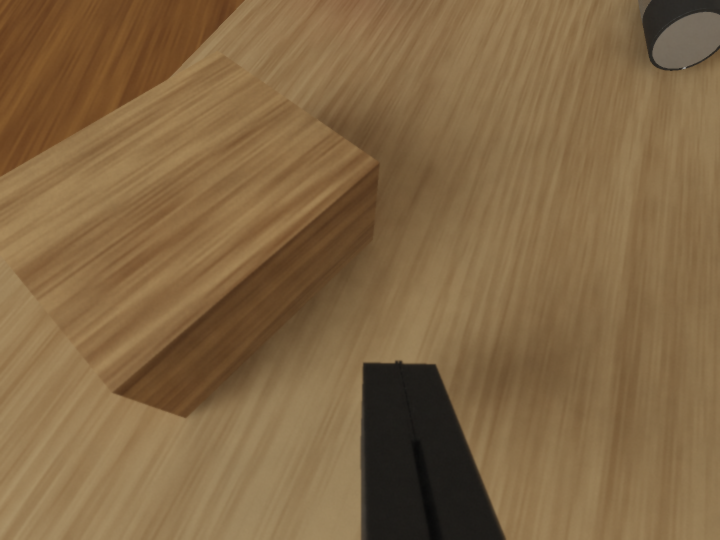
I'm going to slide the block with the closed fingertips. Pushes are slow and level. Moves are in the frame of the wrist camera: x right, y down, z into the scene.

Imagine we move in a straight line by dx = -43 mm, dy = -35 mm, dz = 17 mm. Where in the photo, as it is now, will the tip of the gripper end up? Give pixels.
[233, 252]

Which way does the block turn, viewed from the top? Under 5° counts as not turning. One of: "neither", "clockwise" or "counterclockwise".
neither

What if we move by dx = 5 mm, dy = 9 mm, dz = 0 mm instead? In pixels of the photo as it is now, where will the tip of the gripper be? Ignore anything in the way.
[417, 438]

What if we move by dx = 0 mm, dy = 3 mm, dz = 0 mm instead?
[396, 411]

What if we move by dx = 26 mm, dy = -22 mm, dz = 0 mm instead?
[508, 303]

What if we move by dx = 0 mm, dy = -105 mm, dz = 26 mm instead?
[388, 21]
